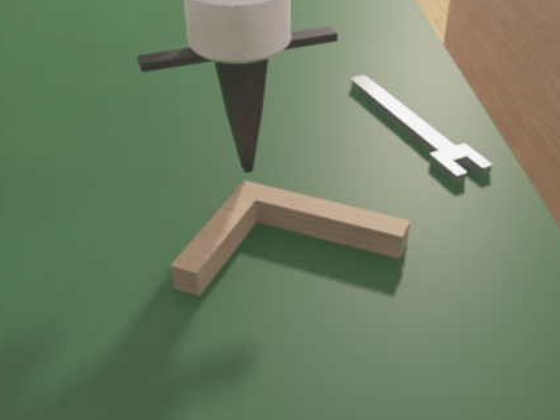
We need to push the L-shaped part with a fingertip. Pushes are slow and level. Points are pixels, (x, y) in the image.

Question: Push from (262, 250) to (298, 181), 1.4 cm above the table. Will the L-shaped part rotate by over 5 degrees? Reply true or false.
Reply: false
